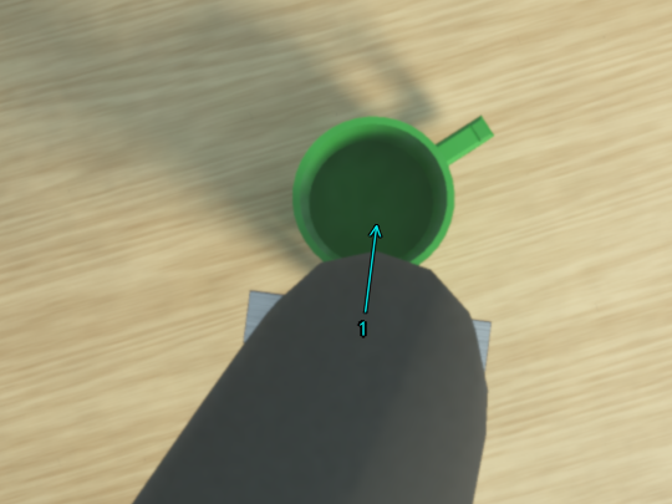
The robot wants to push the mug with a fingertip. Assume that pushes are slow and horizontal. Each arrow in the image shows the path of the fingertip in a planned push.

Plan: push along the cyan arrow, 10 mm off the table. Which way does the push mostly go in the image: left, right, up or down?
up

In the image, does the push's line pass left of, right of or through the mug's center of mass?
Through it

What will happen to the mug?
It slides along with almost no turn.
